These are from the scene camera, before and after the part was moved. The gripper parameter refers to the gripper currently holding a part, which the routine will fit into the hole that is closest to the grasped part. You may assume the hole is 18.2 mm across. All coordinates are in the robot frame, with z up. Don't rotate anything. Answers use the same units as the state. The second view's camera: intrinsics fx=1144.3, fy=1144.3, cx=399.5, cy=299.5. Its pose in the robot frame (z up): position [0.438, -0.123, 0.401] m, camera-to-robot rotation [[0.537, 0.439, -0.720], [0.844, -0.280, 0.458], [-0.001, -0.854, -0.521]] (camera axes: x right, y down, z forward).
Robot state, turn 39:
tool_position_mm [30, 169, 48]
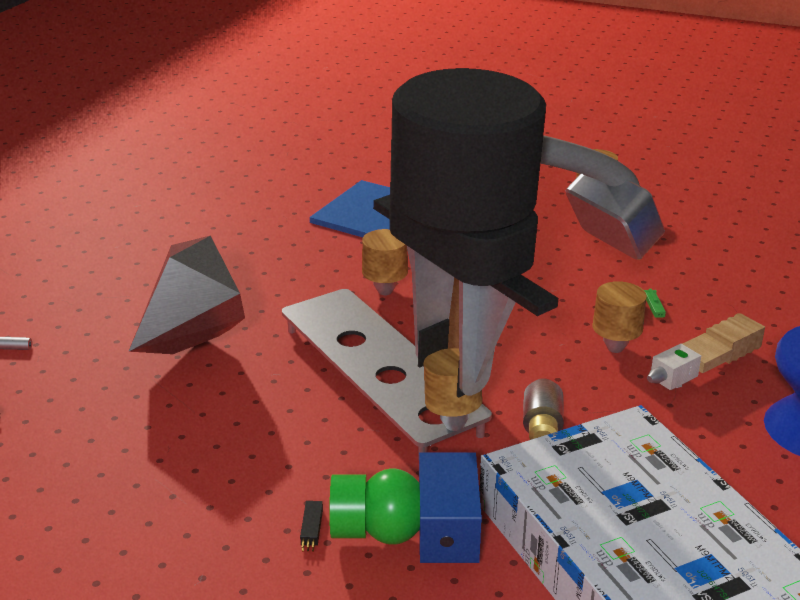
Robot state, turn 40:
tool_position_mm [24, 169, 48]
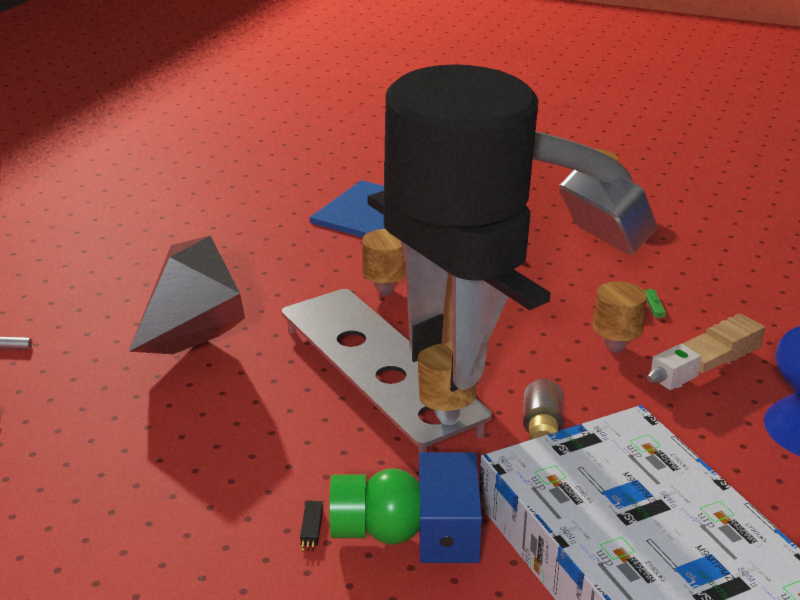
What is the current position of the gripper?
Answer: [24, 169, 48]
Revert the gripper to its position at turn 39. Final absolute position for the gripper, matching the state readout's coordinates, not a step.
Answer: [30, 169, 48]
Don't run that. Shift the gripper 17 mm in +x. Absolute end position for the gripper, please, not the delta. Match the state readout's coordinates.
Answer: [41, 169, 48]
